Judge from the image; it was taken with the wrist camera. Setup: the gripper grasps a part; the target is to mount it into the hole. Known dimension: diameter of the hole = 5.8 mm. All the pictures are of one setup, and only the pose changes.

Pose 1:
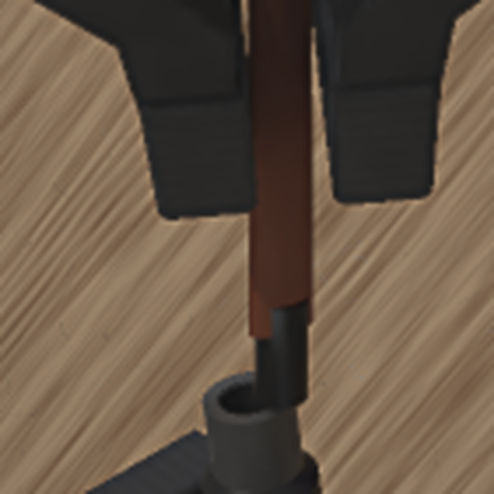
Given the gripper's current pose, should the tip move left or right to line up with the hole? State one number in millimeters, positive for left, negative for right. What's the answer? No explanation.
3

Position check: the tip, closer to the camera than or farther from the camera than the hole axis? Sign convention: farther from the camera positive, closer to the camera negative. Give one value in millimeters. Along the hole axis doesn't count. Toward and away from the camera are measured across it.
-3
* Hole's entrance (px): (248, 396)

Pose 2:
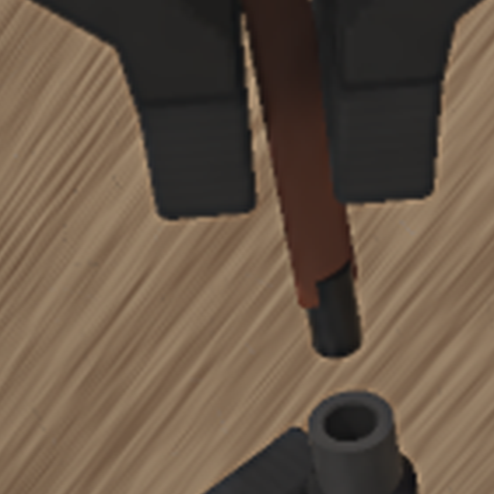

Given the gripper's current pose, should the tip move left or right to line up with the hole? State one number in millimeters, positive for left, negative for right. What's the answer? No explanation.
0

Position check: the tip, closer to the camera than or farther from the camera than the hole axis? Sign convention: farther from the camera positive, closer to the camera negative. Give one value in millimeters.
0
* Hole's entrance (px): (350, 420)

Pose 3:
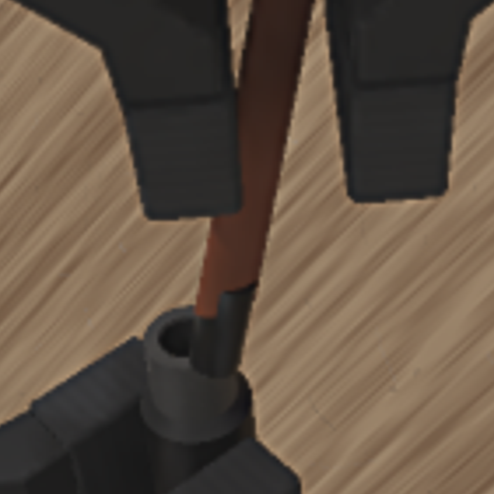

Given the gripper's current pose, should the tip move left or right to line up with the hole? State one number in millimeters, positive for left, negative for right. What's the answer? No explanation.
2

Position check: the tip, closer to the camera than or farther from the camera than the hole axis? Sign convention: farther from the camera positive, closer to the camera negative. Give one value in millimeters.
-6
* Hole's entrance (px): (187, 336)

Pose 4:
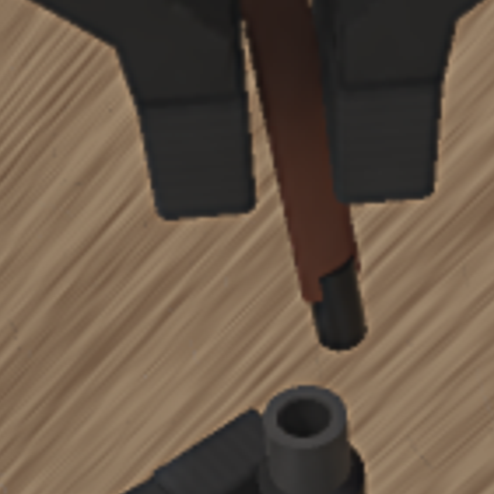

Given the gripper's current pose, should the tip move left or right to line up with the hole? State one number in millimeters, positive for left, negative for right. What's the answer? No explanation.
5

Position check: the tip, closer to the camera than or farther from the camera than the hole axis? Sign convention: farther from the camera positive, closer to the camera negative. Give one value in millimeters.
-2
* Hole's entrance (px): (304, 416)

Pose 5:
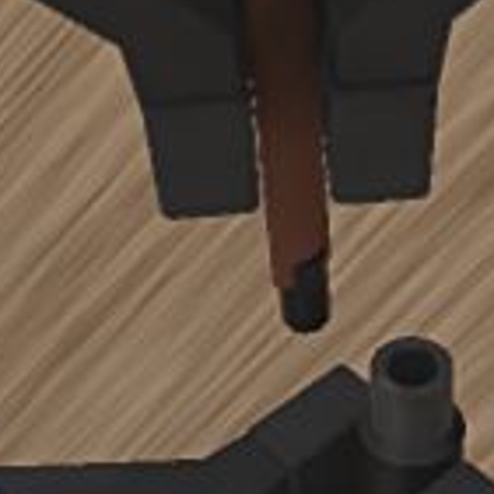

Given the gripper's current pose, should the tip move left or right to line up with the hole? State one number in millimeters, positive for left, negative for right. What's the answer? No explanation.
-11

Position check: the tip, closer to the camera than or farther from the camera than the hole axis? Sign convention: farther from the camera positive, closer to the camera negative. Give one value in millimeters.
-3
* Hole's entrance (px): (411, 366)

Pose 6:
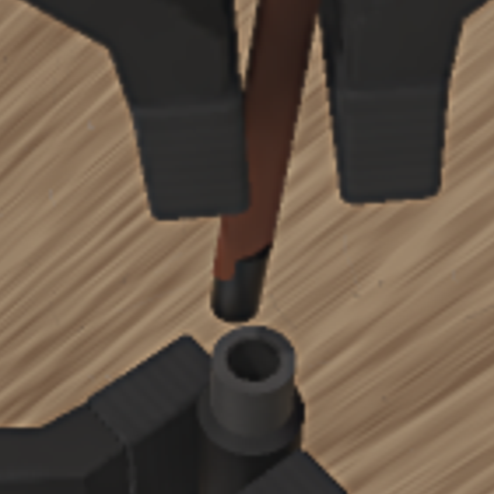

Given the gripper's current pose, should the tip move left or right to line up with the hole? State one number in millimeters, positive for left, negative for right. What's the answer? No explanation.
-2

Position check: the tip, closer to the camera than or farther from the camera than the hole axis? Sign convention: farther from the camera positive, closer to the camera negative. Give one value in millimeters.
0
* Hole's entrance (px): (253, 358)

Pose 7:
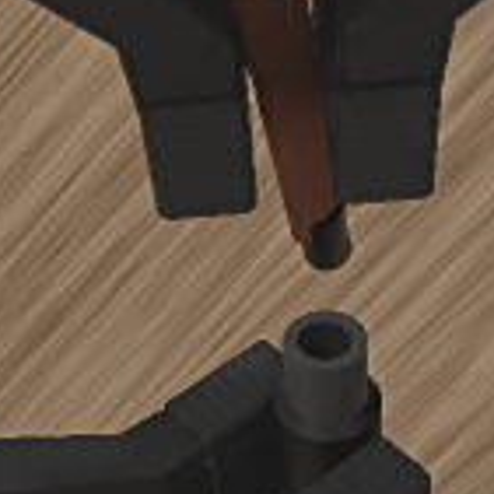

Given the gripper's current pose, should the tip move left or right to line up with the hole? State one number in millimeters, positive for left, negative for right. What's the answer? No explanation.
1

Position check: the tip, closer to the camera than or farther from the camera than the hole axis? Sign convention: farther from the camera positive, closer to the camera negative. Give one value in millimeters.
4
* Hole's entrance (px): (324, 339)

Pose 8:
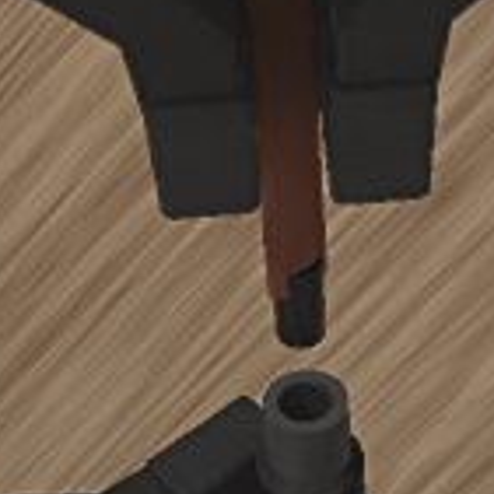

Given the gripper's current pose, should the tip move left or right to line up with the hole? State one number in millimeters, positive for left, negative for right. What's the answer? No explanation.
0

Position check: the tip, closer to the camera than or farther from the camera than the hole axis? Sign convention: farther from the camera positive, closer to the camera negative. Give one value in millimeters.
0
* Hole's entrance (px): (305, 400)
